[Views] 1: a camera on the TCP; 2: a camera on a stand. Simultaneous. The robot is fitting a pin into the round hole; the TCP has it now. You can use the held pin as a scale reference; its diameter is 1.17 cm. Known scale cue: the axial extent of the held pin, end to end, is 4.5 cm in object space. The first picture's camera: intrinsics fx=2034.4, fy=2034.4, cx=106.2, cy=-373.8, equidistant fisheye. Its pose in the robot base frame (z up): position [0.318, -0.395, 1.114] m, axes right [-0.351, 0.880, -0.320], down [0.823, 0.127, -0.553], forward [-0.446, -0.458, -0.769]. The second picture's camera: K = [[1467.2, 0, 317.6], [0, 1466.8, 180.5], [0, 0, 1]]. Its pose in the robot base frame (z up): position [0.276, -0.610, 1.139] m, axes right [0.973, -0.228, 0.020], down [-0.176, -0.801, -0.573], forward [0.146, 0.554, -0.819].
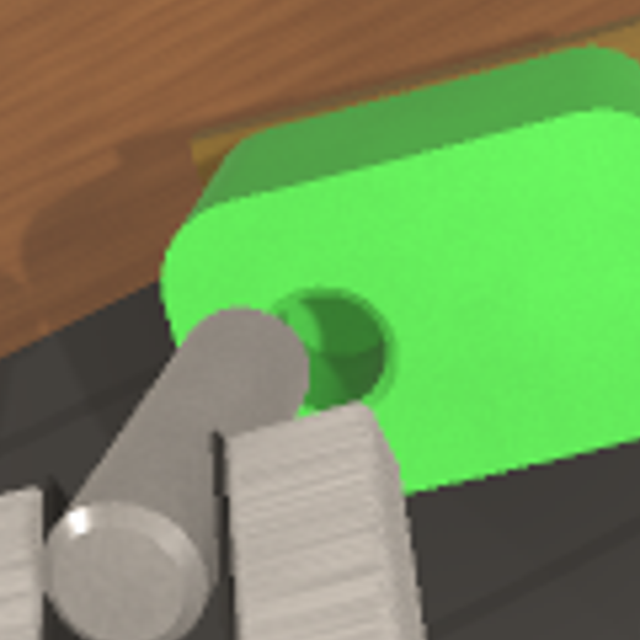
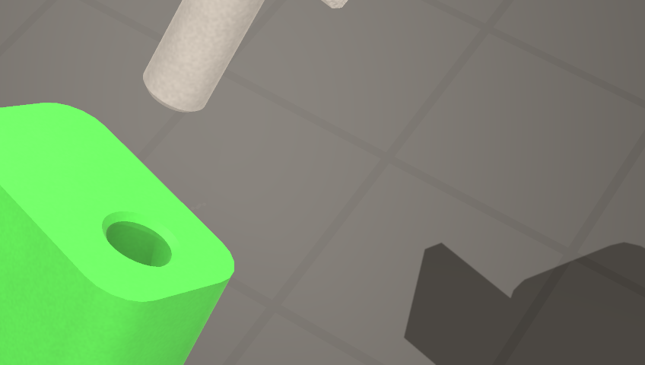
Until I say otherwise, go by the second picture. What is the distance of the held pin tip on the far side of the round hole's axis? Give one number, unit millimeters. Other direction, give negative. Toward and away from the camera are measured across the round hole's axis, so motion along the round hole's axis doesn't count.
-9.7
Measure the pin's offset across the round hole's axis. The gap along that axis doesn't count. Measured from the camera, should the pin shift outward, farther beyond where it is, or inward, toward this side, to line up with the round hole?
Outward
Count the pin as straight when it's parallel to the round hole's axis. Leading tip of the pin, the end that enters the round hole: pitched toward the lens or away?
Away
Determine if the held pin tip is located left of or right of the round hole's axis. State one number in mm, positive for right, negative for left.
-6.5
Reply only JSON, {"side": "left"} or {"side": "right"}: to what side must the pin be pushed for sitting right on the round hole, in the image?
{"side": "right"}
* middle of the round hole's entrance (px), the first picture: (323, 357)
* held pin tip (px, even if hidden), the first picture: (246, 364)
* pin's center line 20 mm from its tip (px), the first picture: (198, 449)
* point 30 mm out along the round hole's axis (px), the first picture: (289, 461)
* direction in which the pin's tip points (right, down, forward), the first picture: [0.25, 0.01, 0.97]
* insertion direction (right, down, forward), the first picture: [0.20, 0.02, 0.98]
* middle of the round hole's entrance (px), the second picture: (141, 238)
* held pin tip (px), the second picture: (171, 94)
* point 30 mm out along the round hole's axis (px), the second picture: (205, 110)
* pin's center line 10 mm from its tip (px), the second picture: (196, 48)
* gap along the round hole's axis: 34.8 mm
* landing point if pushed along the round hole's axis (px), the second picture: (97, 249)
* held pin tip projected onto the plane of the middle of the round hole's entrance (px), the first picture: (292, 256)
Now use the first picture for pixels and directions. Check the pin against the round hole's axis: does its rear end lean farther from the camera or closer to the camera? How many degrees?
2 degrees farther
